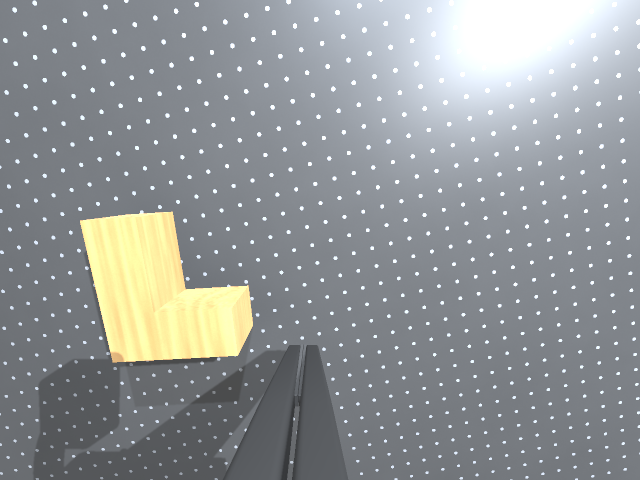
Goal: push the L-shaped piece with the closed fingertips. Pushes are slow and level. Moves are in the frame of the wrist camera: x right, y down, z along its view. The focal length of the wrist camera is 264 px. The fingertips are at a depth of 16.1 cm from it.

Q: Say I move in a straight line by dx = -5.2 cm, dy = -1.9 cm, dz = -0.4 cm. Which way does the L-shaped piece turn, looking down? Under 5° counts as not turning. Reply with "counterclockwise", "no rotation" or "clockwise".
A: no rotation
